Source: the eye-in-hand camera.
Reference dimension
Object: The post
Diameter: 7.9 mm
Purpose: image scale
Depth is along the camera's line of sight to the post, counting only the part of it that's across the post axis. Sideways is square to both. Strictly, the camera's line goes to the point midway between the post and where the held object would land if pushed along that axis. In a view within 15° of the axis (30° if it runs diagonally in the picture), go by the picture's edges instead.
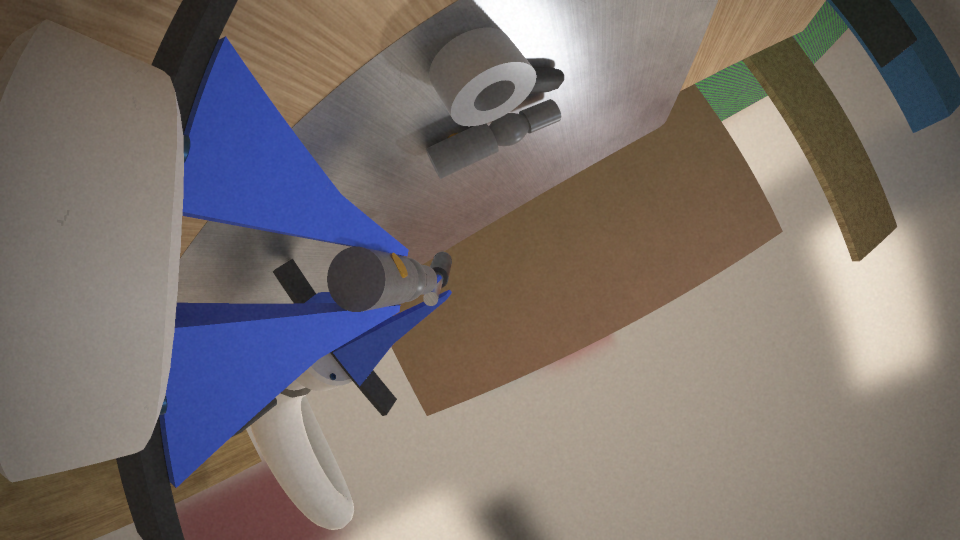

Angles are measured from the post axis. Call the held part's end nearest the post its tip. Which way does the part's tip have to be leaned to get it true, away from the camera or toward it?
Toward
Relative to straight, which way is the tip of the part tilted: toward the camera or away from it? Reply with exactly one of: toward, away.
away
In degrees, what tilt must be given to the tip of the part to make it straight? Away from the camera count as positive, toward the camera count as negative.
-11°
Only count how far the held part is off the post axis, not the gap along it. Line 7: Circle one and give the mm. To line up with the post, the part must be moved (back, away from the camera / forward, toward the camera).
Back, away from the camera, 10.1 mm
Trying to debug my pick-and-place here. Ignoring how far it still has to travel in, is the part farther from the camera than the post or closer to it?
Closer
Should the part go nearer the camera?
No
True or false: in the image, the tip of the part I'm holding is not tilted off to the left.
True
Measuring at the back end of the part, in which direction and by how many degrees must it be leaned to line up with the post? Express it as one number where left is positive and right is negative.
-13°
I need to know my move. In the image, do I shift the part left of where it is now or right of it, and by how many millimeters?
Right of it, 7.1 mm
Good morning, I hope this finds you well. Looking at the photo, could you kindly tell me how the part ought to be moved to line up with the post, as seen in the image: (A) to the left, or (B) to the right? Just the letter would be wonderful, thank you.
B
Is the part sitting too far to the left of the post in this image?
Yes
